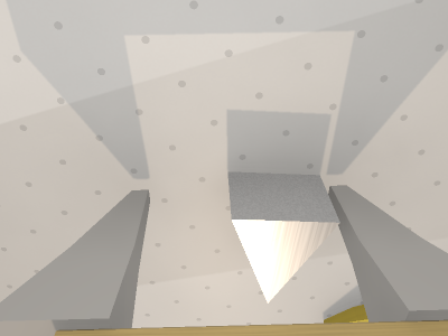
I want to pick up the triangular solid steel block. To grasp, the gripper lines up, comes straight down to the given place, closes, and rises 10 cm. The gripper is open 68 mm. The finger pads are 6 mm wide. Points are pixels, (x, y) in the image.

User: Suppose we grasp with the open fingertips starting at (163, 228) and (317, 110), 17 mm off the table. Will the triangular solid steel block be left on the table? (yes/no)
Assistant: yes
